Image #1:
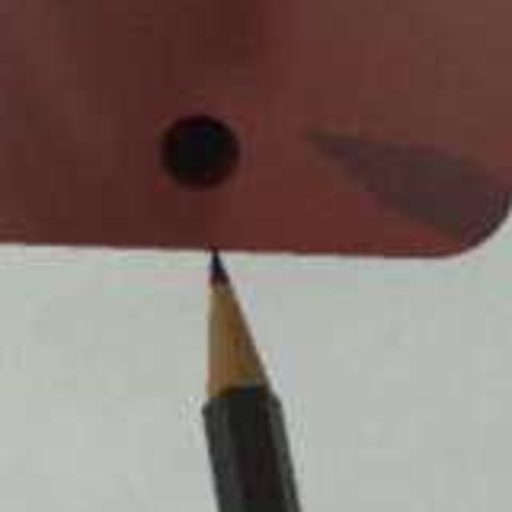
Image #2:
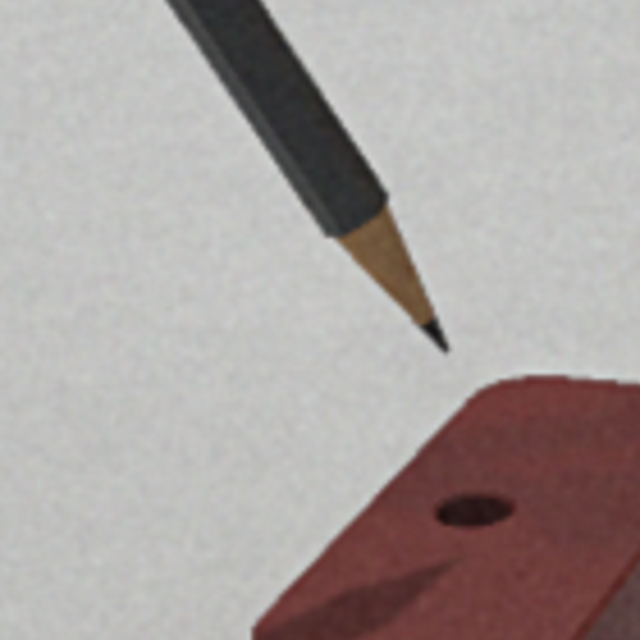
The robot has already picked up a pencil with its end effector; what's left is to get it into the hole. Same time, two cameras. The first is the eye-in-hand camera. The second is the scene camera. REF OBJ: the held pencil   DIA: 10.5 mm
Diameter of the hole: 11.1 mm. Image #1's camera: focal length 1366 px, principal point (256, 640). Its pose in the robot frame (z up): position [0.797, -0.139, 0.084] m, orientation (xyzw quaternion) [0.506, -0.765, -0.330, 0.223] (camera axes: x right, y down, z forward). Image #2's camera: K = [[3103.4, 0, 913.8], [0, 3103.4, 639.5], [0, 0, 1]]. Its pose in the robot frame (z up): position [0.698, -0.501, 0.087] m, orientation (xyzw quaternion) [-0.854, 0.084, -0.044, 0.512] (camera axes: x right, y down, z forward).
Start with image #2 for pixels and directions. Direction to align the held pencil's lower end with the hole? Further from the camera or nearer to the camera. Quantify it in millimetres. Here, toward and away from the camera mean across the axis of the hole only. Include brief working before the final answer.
Image #2: leading end at (447, 351), hole at (474, 509)
Image #1: leading end at (214, 252), hole at (200, 154)
Let g be the gap along the axis, d the offset away from image #2's camera, and s the offset to the right in image #2
s ≈ -1.7 mm
In image #2 it looks 22.1 mm out along the axis: 0.9 g + 0.43 d = 22.1
In image #1 it looks 2.5 mm across the axis (right is positive): -0.9 d - 0.43 s = 2.5
Solving: g = 25.5 mm, d = -2.0 mm
Answer: 2.0 mm further
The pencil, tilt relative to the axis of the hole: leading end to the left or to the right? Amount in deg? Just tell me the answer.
27° right
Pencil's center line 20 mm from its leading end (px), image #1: (237, 384)
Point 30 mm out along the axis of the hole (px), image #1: (195, 265)
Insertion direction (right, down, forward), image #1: [-0.01, -0.73, 0.68]
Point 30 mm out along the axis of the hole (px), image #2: (457, 314)
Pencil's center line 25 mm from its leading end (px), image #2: (349, 204)
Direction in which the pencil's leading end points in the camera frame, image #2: [0.46, 0.75, 0.47]
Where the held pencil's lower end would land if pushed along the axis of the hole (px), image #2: (462, 516)
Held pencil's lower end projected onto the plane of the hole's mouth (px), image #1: (216, 159)
